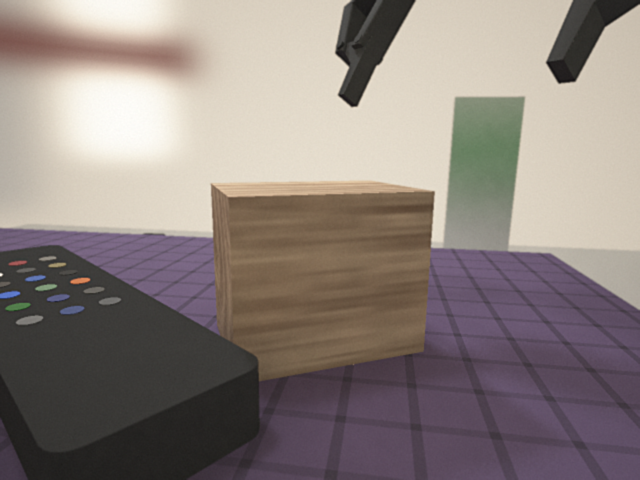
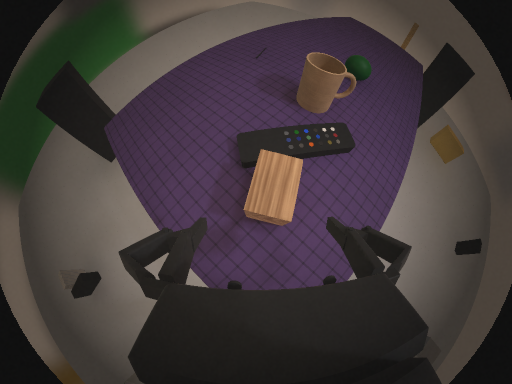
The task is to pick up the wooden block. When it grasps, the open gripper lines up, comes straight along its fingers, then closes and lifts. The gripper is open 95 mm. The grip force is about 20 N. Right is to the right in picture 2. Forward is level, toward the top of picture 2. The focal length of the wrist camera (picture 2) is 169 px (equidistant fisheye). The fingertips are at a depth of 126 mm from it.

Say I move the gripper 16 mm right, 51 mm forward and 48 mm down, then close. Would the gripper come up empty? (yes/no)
no
